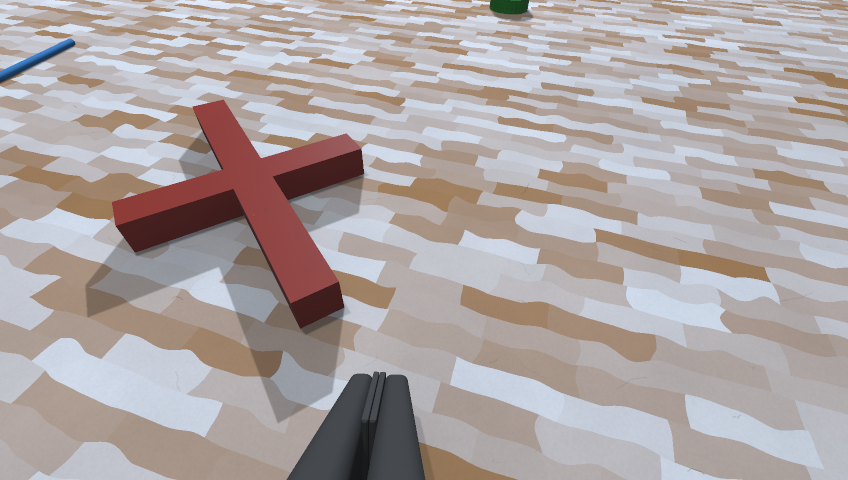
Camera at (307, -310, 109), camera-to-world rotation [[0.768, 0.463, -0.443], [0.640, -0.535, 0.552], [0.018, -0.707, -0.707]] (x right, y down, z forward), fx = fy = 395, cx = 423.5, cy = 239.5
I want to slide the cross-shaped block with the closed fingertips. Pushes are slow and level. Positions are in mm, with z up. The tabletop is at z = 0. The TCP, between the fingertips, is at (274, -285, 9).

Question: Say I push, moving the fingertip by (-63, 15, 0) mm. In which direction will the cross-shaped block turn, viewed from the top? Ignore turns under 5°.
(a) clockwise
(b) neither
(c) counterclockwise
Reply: b

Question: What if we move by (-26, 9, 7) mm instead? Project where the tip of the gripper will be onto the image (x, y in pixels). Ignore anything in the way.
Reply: (334, 309)
